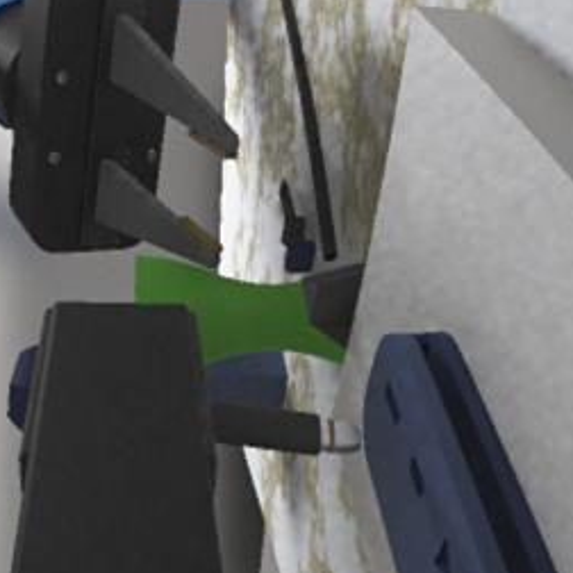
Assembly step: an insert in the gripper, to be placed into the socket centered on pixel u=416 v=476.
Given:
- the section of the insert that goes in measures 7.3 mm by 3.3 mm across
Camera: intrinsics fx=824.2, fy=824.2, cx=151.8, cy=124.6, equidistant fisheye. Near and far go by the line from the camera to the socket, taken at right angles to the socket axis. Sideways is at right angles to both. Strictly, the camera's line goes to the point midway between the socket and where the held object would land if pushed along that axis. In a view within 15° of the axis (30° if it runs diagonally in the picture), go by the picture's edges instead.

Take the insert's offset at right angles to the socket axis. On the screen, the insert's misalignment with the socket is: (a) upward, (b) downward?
(a) upward
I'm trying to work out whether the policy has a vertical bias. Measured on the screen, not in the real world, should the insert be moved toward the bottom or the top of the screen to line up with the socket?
Bottom
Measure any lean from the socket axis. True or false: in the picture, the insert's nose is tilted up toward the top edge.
False
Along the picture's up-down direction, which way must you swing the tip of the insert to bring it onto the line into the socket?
Upward
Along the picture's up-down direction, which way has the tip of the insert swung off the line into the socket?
Downward
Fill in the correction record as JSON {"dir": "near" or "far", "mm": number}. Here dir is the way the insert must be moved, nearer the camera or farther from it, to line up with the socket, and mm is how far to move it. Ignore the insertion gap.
{"dir": "near", "mm": 4.5}
